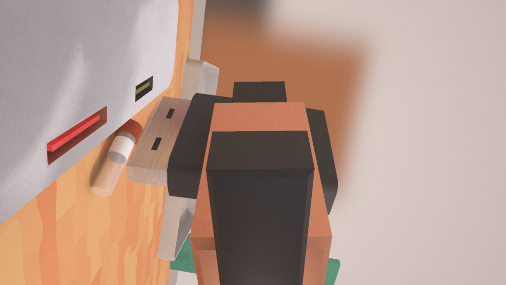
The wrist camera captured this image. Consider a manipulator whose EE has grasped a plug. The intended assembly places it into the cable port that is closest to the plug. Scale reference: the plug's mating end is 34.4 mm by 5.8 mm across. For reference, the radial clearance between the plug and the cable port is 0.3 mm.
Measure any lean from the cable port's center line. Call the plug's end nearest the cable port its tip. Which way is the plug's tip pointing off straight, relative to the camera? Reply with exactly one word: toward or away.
toward
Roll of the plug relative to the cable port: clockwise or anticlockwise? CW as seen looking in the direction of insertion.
anticlockwise
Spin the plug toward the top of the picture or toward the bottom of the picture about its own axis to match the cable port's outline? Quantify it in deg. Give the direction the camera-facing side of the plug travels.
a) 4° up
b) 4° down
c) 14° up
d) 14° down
c
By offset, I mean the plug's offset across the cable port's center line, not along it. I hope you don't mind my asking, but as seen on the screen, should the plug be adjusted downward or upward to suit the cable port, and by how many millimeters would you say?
Downward, 2.6 mm
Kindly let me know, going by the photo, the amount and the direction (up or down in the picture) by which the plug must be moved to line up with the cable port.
Down, 2.6 mm
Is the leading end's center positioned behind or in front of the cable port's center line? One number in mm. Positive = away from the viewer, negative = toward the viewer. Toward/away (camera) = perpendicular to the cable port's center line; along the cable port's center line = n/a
-6.4
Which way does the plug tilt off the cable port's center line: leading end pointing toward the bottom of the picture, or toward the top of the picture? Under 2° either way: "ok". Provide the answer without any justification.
down
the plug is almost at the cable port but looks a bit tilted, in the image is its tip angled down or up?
its tip is angled down.
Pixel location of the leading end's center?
(147, 133)
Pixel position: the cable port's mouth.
(81, 131)
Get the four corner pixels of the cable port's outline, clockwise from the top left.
(46, 143), (106, 105), (106, 122), (47, 165)
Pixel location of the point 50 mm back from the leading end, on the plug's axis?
(321, 156)
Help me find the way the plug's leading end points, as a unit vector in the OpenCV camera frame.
[-0.99, -0.13, -0.03]
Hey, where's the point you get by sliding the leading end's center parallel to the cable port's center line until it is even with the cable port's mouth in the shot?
(72, 120)
